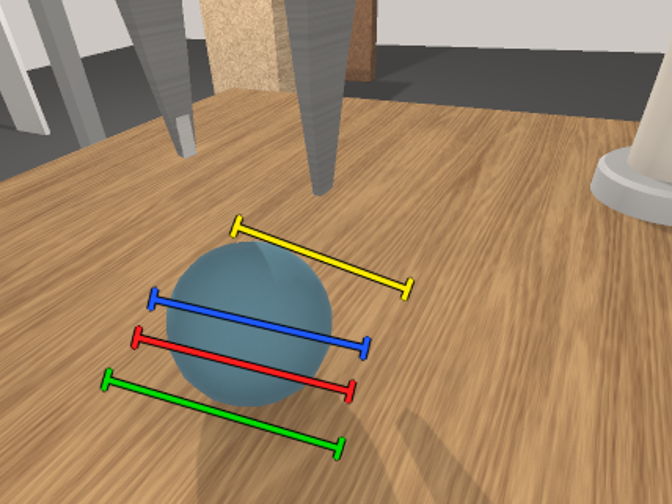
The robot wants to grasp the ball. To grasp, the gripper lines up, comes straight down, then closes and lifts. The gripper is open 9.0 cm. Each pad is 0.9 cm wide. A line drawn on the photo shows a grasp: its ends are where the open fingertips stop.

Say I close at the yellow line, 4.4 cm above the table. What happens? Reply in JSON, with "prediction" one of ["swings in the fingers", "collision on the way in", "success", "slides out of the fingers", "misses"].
{"prediction": "misses"}
